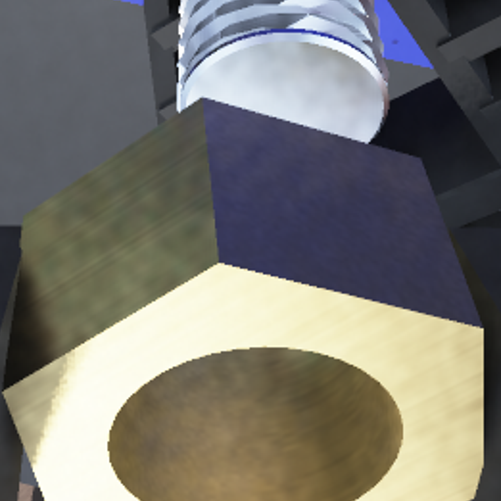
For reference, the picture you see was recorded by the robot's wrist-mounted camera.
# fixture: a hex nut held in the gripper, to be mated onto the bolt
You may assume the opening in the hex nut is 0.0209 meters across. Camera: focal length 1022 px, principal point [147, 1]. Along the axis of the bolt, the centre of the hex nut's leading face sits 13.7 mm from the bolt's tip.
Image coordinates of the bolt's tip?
[283, 112]
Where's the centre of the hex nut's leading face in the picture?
[233, 265]
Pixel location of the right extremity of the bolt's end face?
[383, 109]
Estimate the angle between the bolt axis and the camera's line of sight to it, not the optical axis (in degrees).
47°
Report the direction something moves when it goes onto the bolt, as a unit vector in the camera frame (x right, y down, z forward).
[0.04, -0.66, 0.75]
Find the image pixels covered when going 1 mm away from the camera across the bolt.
7.4
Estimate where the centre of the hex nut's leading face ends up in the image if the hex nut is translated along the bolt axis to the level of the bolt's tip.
[230, 142]
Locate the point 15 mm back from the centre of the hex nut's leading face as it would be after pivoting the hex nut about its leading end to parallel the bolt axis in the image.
[237, 438]
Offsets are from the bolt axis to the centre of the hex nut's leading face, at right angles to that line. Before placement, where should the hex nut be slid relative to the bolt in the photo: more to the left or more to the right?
It should be slid more to the right.
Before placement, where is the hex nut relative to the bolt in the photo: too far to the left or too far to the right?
It's too far to the left.
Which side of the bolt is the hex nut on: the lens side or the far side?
the far side
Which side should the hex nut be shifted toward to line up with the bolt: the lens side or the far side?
the lens side
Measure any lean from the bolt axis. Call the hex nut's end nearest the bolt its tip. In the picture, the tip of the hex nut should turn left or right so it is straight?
right
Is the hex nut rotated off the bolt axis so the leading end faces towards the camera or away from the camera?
Away
